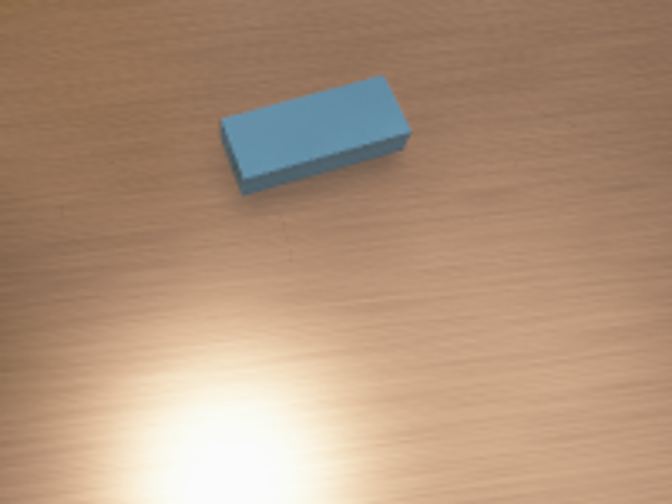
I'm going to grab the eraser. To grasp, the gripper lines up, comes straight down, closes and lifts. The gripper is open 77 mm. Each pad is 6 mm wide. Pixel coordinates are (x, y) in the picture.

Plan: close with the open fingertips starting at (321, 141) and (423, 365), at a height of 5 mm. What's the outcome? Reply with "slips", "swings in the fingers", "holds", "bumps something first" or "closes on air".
bumps something first
